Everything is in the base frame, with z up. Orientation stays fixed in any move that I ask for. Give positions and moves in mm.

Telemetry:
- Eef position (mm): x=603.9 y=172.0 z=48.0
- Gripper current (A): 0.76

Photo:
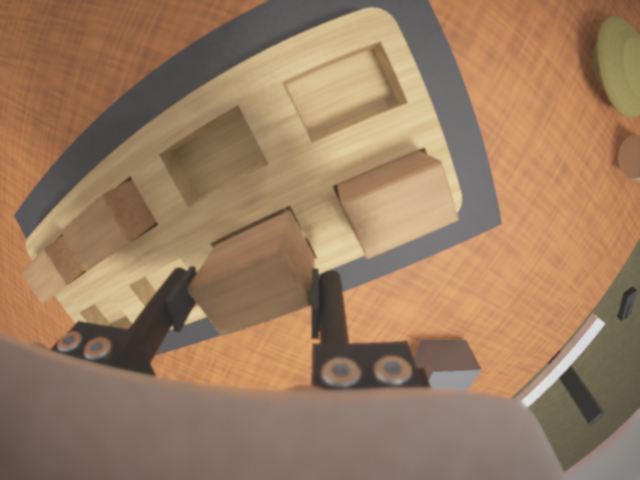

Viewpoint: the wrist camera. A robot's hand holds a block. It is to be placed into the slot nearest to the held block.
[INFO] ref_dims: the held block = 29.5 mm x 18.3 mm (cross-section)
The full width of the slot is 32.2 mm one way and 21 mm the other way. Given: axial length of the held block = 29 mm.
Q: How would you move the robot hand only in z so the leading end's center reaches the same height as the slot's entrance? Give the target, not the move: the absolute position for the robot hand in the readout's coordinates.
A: x=603.9 y=172.0 z=47.7
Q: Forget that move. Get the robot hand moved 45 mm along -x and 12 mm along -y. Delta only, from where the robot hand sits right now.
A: x=-45.0 y=-12.0 z=0.0
